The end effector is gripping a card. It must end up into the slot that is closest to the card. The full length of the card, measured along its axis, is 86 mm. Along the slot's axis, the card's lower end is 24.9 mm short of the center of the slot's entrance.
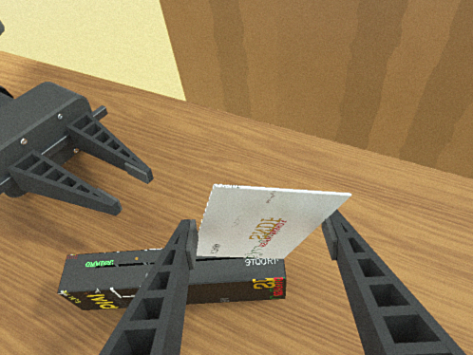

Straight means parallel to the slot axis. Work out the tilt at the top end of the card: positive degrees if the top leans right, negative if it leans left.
+15°
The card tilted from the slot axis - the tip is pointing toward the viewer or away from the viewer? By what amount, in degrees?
9° away
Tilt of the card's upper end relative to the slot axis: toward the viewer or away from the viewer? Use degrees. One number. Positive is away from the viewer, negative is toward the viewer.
-9
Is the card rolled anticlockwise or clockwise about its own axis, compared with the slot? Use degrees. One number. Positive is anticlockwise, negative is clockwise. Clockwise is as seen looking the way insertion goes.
0
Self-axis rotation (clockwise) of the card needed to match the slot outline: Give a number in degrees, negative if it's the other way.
0
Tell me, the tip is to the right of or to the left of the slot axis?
right
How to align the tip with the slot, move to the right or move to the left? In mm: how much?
3.3 mm left
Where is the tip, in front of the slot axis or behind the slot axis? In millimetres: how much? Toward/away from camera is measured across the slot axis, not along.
10.6 mm in front
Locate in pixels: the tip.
(237, 256)
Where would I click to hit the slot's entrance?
(232, 257)
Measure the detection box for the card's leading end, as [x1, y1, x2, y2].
[192, 254, 280, 258]
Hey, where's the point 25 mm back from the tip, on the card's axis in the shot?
(247, 242)
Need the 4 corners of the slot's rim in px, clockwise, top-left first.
(191, 259), (274, 253), (274, 256), (191, 261)
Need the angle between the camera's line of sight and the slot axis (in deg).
23
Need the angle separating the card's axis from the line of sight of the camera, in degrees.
20
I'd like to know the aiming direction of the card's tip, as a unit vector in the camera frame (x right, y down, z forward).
[-0.18, 0.53, 0.83]
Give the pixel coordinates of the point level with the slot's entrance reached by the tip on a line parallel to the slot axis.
(241, 272)
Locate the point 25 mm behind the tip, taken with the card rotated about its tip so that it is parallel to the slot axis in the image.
(233, 237)
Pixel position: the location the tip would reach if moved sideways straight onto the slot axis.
(228, 241)
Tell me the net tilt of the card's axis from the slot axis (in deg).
18
